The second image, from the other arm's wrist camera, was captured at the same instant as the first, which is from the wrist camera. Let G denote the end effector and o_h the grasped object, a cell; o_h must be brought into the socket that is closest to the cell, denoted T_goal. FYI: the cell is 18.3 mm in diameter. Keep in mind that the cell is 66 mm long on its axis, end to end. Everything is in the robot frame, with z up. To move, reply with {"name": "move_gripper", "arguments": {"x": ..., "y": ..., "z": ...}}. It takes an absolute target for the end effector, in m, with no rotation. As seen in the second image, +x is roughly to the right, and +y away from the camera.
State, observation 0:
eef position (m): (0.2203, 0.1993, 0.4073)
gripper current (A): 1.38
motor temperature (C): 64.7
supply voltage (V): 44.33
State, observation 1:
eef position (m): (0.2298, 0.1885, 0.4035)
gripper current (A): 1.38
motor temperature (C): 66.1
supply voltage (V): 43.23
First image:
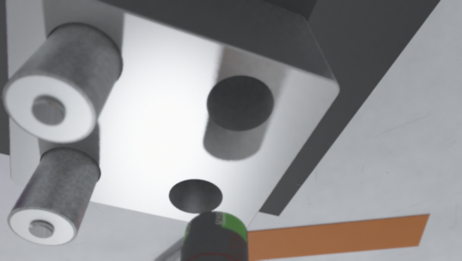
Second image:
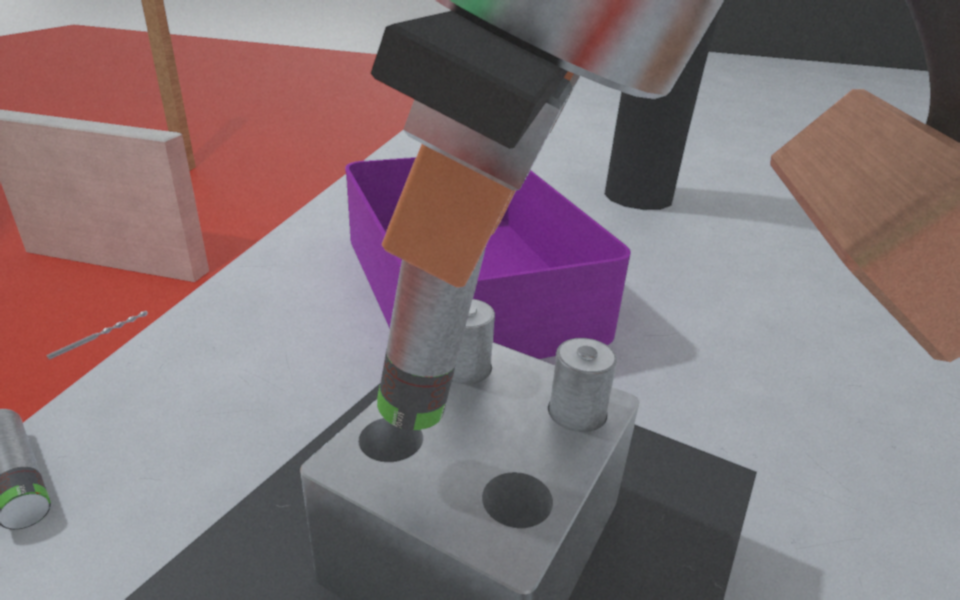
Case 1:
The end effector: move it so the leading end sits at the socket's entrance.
{"name": "move_gripper", "arguments": {"x": 0.2226, "y": 0.1972, "z": 0.3831}}
